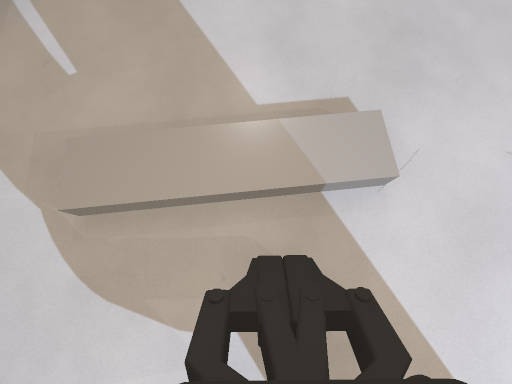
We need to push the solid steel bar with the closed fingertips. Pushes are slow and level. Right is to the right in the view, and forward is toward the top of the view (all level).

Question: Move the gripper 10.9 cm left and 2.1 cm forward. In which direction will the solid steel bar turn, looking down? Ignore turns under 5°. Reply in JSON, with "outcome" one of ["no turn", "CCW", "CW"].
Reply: {"outcome": "no turn"}

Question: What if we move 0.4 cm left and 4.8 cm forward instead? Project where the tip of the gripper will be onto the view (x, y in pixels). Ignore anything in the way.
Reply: (268, 151)
